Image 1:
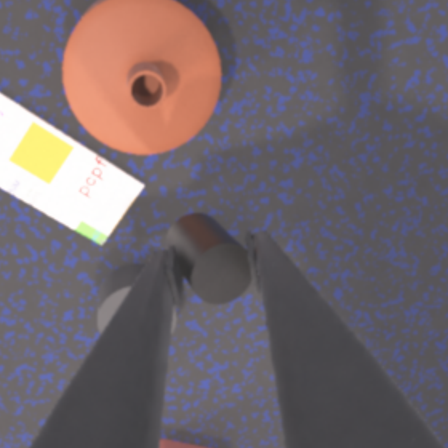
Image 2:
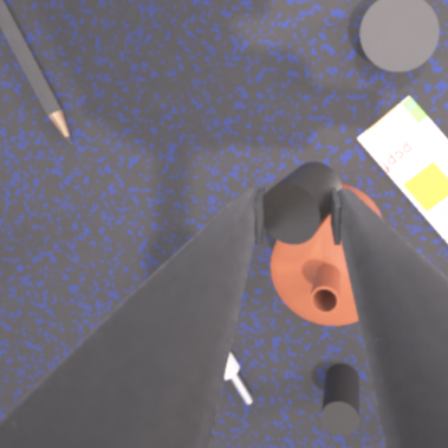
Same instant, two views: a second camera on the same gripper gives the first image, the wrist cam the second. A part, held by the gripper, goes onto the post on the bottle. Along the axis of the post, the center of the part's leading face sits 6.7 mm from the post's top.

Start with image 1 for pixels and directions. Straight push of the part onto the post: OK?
Not yet. Swing the part's back end 11 deg left, pivoting on its leading end. Move the part 1.2 mm left and 41.7 mm toward the camera. Then slide it straight on.
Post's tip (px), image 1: [147, 90]
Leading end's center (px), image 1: [193, 240]
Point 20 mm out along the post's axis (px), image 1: [151, 106]
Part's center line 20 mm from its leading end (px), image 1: [218, 268]
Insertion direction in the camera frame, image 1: [-0.16, -0.42, 0.89]
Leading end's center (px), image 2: [316, 187]
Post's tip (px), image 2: [324, 300]
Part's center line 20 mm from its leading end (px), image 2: [294, 209]
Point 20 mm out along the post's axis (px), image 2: [319, 339]
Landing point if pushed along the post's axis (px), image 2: [318, 181]
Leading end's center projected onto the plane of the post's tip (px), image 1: [191, 230]
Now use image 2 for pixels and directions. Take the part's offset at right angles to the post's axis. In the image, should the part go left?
No
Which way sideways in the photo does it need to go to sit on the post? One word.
right
